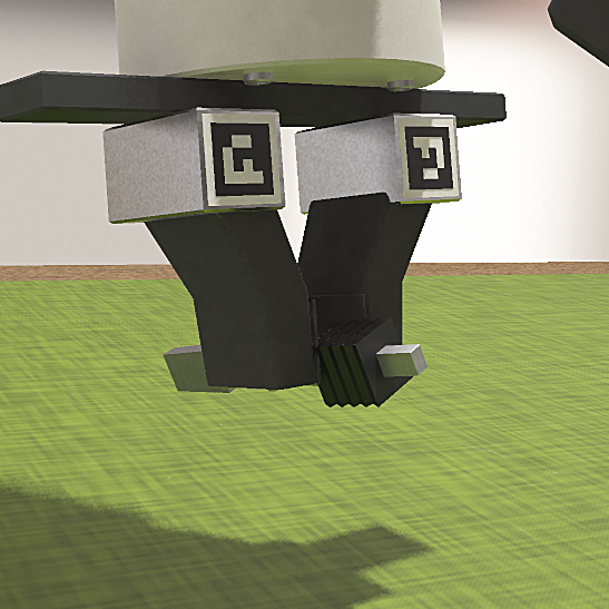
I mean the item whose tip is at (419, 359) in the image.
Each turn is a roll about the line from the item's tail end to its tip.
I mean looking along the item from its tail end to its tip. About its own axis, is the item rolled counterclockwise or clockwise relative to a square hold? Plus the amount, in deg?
21 degrees clockwise

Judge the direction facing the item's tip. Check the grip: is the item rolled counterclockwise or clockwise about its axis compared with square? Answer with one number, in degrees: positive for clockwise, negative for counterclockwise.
-21

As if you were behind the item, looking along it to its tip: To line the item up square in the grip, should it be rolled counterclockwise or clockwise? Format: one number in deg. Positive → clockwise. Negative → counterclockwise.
-21

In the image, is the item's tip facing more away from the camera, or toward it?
toward
